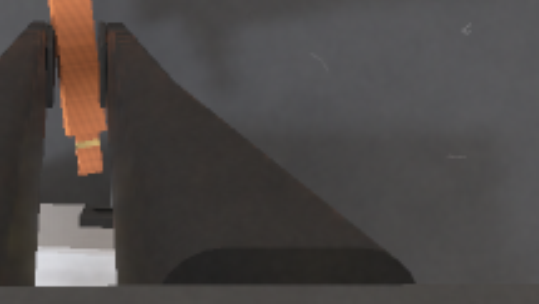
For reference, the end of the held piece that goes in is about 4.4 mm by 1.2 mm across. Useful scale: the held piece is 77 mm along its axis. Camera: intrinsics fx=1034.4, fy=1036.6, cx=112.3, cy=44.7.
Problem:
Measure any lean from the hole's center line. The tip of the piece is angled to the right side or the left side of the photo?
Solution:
It is angled to the right side.

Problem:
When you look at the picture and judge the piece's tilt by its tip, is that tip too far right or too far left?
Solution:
The tip is too far right.

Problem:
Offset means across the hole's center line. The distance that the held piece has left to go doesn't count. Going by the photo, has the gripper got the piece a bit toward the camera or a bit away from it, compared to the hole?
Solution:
A bit toward the camera, 2 mm.

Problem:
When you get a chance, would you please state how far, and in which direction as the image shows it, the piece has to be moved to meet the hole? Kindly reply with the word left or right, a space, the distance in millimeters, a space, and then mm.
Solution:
right 2 mm

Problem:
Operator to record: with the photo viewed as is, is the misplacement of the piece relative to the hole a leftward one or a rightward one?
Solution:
Leftward

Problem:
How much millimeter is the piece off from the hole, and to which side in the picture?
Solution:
2 mm to the left

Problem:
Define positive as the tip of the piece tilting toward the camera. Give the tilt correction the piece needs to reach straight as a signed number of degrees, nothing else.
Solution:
-8
